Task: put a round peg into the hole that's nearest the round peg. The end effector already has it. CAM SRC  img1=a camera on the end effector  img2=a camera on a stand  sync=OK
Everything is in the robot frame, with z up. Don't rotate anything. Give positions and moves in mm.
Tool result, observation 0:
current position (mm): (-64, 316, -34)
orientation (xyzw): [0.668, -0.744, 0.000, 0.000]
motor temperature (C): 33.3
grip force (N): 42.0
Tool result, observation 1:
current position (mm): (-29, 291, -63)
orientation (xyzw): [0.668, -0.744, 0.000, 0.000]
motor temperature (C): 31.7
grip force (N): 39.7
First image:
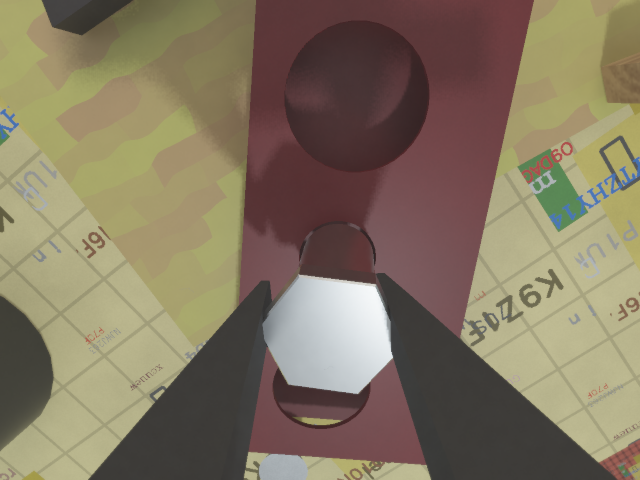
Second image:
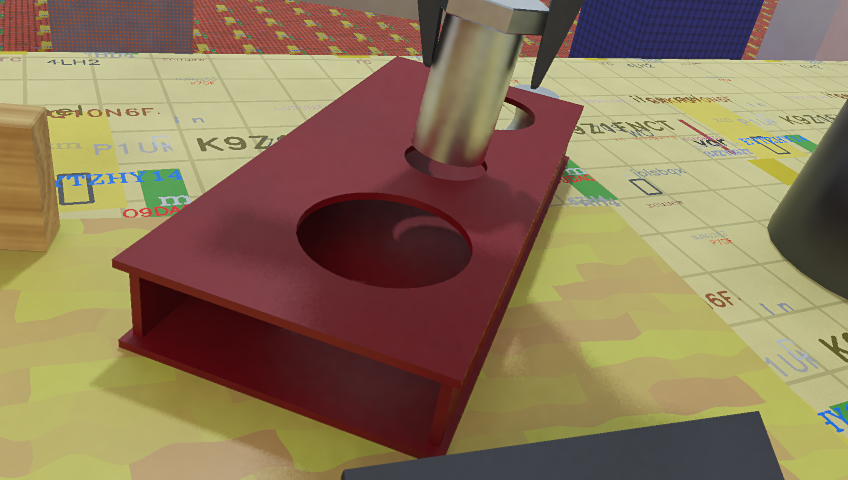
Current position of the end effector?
(-29, 291, -63)
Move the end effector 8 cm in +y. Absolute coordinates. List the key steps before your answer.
Now at (-29, 291, -63)
Move by (0, 80, 0)
x: -29 + 0 = -29
y: 291 + 80 = 371
z: -63 + 0 = -63
Answer: (-29, 371, -63)
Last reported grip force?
39.7 N
